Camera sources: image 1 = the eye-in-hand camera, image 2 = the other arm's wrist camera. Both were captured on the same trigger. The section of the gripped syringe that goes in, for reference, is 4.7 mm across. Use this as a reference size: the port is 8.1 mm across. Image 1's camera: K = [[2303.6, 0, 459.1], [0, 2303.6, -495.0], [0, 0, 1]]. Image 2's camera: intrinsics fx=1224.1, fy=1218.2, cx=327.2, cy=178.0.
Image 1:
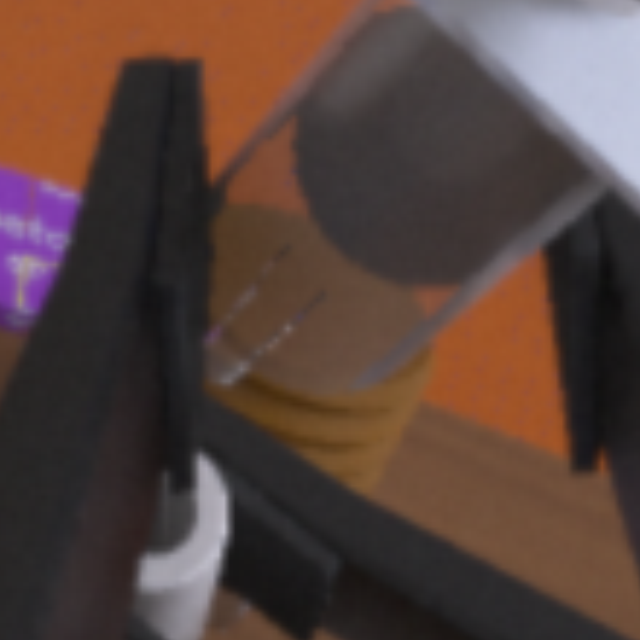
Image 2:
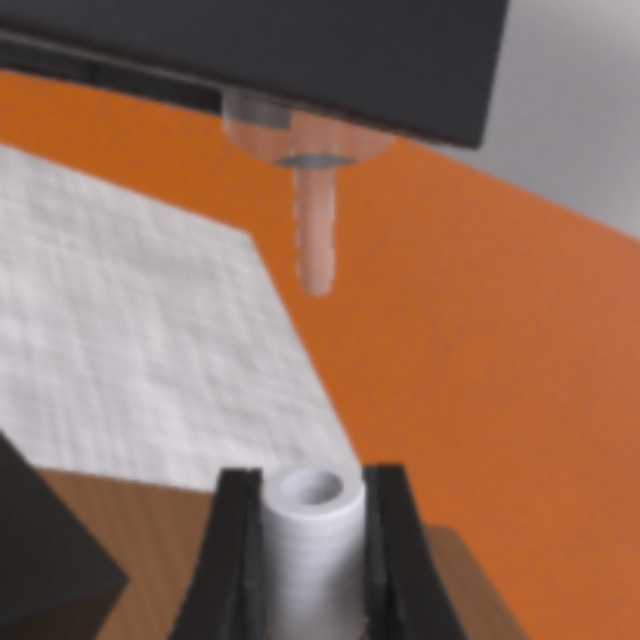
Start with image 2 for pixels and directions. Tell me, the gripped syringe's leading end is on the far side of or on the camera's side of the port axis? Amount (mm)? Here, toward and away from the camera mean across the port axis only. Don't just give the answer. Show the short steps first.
Image 2: leading end at (315, 285), port at (312, 486)
Image 1: leading end at (219, 360), port at (153, 511)
Let g be the gap along the axis, d the offset away from image 2's camera, and s the offset to the right in image 2
s ≈ 0.9 mm
In image 2 it looks 23.2 mm out along the axis: 0.83 g + 0.55 d = 23.2
In image 1 it looks 3.0 mm across the axis (right is positive): -0.87 d + 0.5 s = 3.0
Solving: g = 29.9 mm, d = -2.9 mm
=> 2.9 mm to the camera's side
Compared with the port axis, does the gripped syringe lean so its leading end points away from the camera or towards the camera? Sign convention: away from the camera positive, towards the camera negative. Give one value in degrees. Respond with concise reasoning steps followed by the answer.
If it were straight, the gripped syringe would be seen about 66° from end-on
It's seen about 50° from end-on
Its back end leans 66 - 50 = 16° towards the camera, so its leading end points away from the camera
=> 16
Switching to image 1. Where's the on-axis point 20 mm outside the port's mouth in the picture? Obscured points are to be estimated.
(173, 404)
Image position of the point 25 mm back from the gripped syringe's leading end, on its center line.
(324, 252)
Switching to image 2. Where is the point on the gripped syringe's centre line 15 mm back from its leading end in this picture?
(314, 182)
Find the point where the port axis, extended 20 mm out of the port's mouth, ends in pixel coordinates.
(309, 347)
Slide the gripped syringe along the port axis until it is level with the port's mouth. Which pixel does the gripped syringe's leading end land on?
(320, 499)
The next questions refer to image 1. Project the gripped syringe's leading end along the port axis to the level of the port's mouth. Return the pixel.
(185, 524)
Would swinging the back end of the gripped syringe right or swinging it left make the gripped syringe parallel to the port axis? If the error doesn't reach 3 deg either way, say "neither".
left
